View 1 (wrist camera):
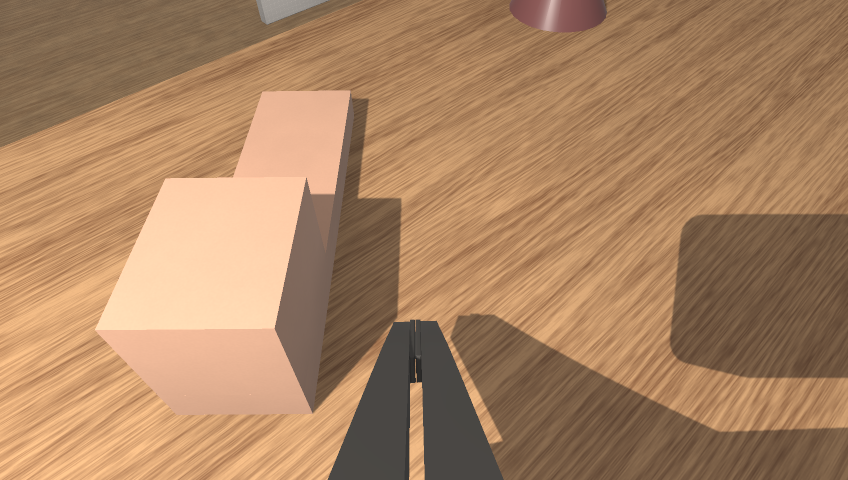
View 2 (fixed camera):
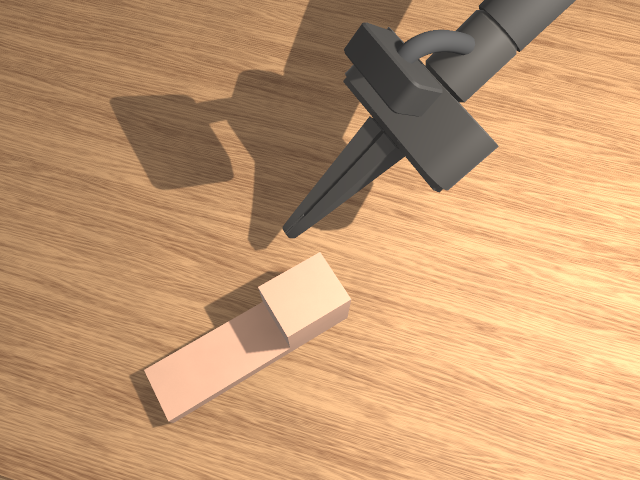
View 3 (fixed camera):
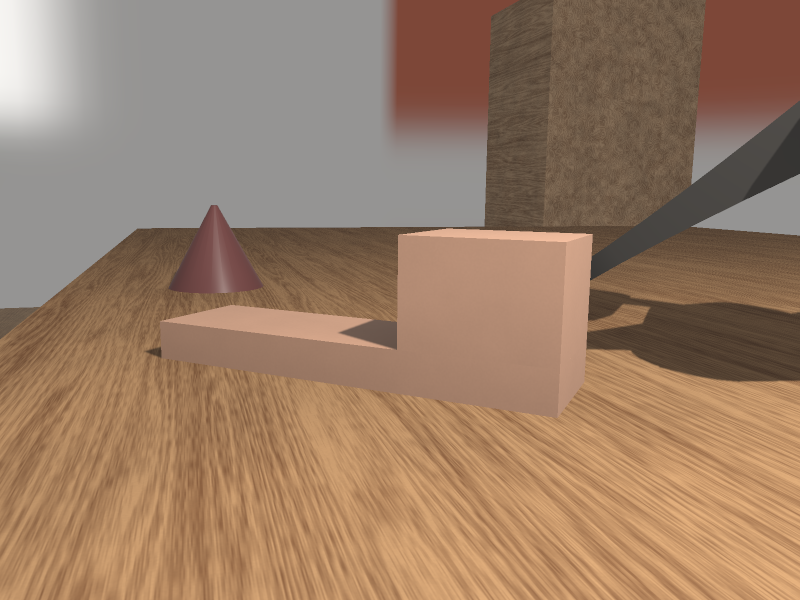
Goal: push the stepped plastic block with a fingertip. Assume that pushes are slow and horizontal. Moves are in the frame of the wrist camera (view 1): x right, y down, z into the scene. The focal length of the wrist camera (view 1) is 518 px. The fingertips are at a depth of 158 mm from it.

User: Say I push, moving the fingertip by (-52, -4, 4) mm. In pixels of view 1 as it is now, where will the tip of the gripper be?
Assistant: (248, 316)

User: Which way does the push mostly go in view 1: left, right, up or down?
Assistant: left

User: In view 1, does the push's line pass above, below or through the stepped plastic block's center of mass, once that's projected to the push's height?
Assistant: Below it

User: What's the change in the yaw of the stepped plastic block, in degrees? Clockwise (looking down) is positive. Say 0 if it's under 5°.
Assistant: 13
